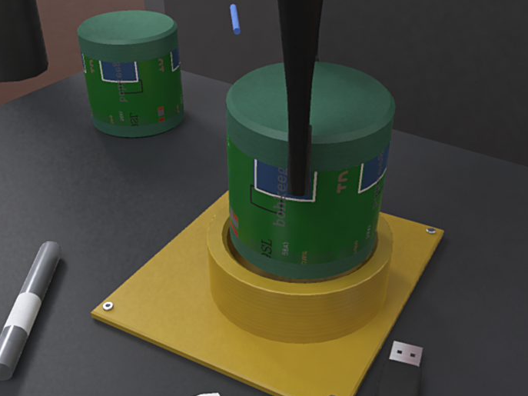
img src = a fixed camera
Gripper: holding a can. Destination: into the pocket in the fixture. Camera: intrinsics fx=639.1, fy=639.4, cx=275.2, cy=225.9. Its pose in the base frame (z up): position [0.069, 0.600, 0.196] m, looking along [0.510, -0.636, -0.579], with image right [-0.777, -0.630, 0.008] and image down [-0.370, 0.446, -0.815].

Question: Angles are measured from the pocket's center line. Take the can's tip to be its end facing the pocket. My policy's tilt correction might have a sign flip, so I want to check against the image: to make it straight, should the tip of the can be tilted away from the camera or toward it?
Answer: The tip should be tilted toward the camera.
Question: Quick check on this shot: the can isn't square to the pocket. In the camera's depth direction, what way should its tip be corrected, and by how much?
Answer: Toward the camera, 3°
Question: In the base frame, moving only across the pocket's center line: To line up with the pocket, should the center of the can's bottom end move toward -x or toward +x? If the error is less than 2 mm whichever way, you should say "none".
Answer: +x
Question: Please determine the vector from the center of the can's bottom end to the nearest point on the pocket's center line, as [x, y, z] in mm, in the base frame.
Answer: [3.5, -2.9, 0.0]
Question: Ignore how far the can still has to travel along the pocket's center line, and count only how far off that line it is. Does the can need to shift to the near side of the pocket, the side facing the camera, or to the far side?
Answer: far
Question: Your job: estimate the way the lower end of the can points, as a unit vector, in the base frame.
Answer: [0.05, -0.04, -1.00]
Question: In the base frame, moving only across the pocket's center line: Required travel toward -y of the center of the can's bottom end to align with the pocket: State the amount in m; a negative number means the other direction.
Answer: 0.0029
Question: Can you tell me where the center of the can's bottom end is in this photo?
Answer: [302, 232]
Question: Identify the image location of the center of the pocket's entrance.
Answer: [299, 232]
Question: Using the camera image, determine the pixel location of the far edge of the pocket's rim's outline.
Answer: [301, 193]
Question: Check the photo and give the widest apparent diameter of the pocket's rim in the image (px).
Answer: 147
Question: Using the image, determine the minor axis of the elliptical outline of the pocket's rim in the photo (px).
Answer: 86
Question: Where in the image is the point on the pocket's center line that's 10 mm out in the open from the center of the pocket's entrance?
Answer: [300, 213]
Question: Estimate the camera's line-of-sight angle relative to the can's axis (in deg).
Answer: 51
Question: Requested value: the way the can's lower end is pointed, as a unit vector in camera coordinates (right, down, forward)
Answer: [-0.02, 0.78, 0.62]
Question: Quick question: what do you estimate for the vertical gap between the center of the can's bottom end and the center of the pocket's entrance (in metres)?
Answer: 0.0032
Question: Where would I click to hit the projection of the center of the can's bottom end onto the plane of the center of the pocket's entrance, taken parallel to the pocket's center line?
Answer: [302, 238]
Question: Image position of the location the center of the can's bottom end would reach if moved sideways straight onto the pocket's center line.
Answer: [300, 226]
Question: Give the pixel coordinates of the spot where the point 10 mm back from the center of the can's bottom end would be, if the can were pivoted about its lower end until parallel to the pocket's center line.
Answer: [303, 213]
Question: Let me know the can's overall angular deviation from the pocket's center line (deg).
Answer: 3
